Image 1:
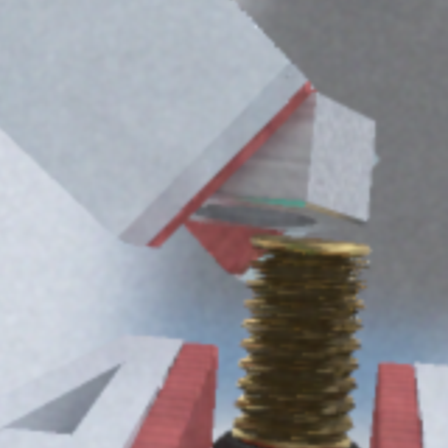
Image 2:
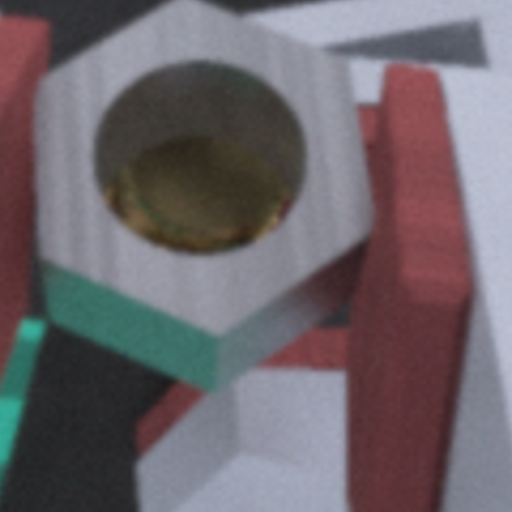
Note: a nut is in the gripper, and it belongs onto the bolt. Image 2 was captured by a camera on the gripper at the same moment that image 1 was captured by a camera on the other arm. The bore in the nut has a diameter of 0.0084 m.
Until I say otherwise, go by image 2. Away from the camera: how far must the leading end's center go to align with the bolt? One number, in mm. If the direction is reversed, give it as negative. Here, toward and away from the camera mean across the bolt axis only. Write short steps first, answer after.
Image 2: leading end at (197, 226), bolt at (206, 155)
Image 1: leading end at (252, 216), bolt at (310, 239)
Let g be the gap along the axis, d the offset away from image 2's camera, and s the offset to the right in image 2
s ≈ 0.8 mm
In image 2 it looks -2.9 mm out along the axis: 0.49 g + 0.87 d - 0.01 s = -2.9
In image 1 it looks 1.2 mm out along the axis: 1.0 g - 0.02 d - 0.04 s = 1.2
Solving: g = 1.2 mm, d = -4.0 mm
So: 4.0

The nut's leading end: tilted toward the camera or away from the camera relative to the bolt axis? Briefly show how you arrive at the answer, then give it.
Leading end at (197, 226)
10 mm back along its center line: (201, 116)
If it were straight, that would be at (243, 112)
The difference has a component of 17.4 px toward the camera
At about 22.92 px/mm, that's 17.4 / 22.92 = 0.8 mm
Its back end leans asin(0.8 / 10) = 5° that way, so its leading end points away from the camera
So: Away
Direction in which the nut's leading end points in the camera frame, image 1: [-0.09, 0.99, -0.08]
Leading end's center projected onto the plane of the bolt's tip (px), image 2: (192, 237)
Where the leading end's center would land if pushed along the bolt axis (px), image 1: (250, 233)

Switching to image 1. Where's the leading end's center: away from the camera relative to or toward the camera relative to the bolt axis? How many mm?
Away, 1.2 mm

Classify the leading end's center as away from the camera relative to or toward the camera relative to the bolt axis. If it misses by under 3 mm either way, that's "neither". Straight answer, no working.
neither
